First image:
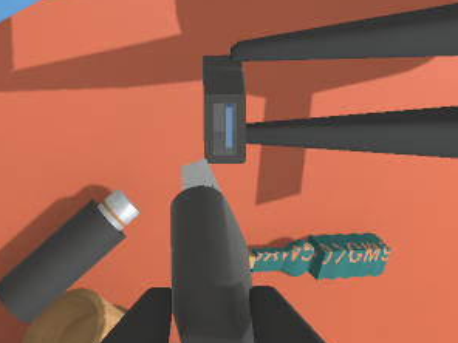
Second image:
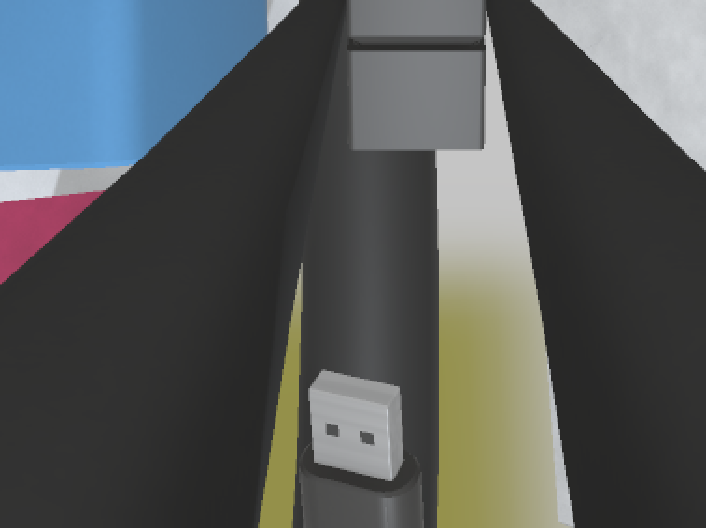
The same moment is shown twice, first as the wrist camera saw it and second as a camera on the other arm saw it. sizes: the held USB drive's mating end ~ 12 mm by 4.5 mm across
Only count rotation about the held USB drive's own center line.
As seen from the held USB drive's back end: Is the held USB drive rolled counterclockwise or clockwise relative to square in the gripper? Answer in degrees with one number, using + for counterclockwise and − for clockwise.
+21
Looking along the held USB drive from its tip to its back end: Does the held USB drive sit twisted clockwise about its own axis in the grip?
Yes
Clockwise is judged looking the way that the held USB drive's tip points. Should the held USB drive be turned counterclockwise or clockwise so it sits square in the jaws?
Clockwise
